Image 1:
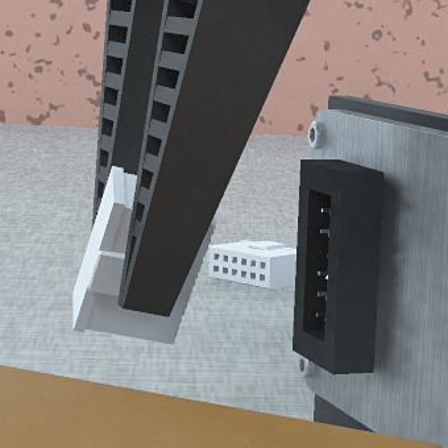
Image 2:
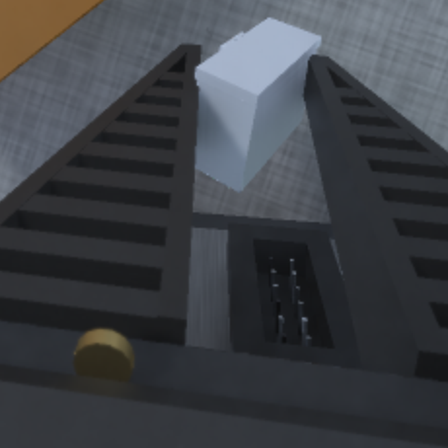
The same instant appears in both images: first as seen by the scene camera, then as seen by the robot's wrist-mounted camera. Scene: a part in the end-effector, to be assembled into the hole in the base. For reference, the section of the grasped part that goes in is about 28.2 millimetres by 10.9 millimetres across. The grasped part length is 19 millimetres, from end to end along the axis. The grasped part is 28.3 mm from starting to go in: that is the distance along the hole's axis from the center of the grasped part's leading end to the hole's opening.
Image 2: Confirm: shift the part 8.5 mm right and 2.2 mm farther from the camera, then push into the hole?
No. Swing the part's back end 8.1 deg left and 10.2 deg farther from the camera, pivoting on its leading end. Roll it 28.6 deg counterclockwise, as seen from its back end. Then make that move, and push it straight in.

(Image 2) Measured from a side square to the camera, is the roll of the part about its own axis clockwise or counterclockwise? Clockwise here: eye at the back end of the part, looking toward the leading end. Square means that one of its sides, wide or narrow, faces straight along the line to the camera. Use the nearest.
clockwise

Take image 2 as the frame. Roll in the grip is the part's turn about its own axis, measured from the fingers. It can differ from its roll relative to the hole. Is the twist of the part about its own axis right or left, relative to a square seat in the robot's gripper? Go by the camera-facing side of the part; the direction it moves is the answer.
left
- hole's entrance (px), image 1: [316, 264]
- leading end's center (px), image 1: [192, 269]
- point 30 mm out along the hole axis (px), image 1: [170, 267]
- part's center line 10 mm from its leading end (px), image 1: [140, 258]
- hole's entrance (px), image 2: [288, 286]
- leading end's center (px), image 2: [247, 140]
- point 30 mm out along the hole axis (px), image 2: [293, 132]
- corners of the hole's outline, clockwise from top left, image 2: [252, 238], [306, 243], [334, 348], [264, 341]
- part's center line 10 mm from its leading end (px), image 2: [256, 94]
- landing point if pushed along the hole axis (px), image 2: [243, 286]
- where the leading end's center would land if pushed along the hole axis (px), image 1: [333, 265]
